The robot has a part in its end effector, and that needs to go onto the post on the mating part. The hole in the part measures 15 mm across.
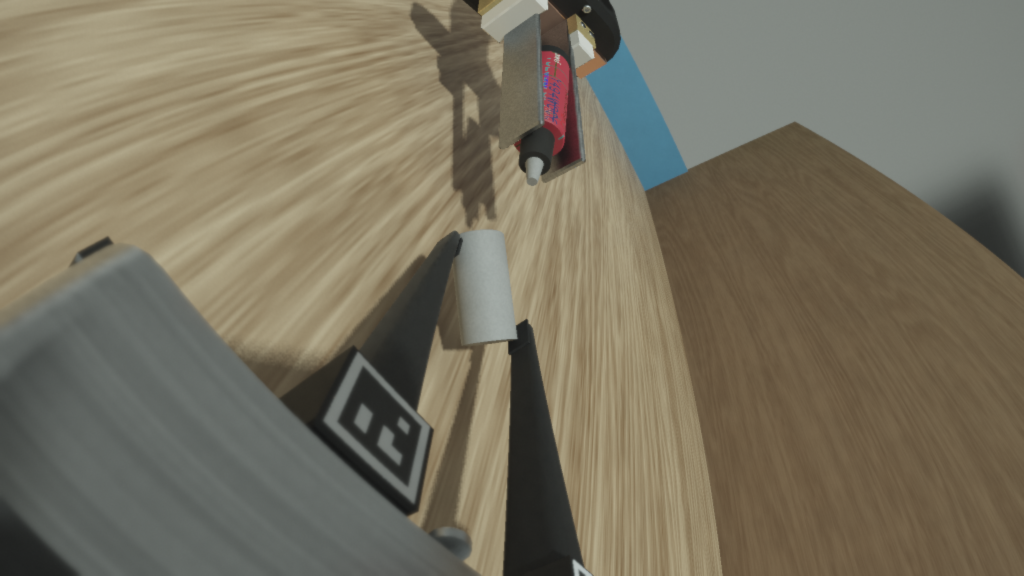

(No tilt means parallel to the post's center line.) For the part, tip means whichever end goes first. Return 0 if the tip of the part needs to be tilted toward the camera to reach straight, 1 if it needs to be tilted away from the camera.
1

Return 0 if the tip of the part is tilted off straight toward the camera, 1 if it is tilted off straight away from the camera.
0

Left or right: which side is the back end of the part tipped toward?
Right

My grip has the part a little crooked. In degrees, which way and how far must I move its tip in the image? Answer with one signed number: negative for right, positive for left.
-17°

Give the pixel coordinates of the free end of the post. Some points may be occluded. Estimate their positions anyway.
(532, 181)

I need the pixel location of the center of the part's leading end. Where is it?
(476, 237)

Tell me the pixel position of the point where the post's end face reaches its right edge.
(537, 182)

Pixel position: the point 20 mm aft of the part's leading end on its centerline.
(483, 295)

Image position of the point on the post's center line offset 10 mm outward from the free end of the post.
(529, 200)

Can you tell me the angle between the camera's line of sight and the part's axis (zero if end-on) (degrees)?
75°

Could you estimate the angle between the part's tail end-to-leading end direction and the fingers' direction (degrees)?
58°

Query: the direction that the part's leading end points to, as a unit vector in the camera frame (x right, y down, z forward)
[-0.13, -0.98, 0.16]

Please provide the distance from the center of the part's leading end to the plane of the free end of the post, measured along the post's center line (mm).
30 mm

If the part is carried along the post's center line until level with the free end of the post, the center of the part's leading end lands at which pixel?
(490, 178)

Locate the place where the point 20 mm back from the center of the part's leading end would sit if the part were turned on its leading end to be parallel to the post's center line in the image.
(466, 284)
